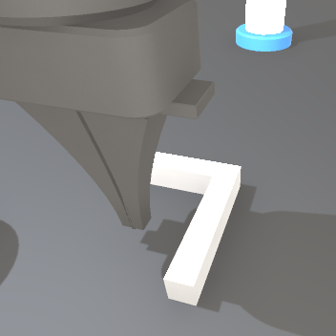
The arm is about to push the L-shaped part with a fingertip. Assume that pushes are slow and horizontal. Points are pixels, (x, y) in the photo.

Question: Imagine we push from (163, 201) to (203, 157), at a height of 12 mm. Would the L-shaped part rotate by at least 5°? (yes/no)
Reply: yes
